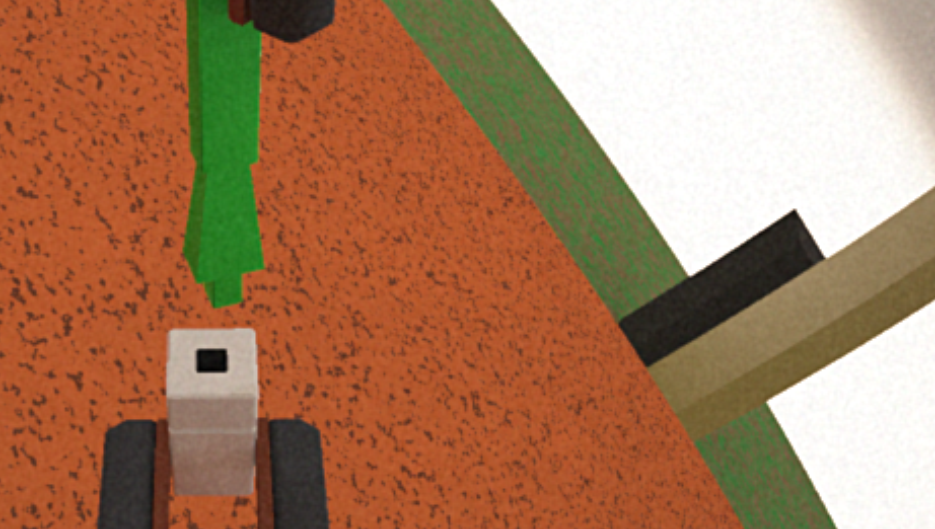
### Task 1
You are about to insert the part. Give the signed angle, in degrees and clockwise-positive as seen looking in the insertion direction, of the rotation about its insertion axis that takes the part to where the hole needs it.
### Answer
+17°

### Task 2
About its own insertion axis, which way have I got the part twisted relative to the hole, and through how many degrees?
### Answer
Counterclockwise, through 17 degrees.

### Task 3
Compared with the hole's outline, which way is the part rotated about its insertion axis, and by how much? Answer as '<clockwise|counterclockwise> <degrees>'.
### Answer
counterclockwise 17

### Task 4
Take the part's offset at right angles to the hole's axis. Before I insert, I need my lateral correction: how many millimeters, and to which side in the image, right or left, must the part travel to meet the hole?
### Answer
1.4 mm, left
